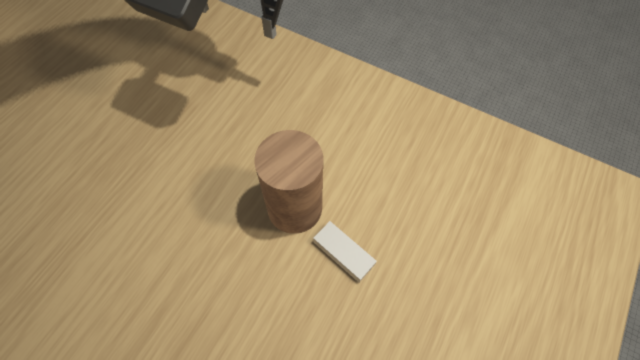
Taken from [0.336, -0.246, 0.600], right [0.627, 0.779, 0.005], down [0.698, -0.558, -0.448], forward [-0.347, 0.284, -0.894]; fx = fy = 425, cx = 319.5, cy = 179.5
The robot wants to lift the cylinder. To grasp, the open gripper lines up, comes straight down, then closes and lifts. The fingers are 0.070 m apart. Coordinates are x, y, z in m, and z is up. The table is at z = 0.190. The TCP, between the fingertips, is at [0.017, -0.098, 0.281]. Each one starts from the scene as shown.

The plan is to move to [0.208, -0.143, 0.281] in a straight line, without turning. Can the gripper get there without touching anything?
No.

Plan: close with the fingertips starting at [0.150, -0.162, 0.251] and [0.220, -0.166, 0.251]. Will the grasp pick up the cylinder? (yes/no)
yes

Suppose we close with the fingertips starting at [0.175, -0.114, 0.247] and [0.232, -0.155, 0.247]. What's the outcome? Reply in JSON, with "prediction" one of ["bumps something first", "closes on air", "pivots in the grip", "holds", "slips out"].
{"prediction": "slips out"}

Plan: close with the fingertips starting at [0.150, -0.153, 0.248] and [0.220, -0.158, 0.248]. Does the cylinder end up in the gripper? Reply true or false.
true

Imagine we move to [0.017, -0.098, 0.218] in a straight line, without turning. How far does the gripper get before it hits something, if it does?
All the way

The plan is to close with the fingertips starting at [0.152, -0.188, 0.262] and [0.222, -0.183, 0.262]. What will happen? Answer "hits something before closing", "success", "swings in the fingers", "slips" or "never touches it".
slips
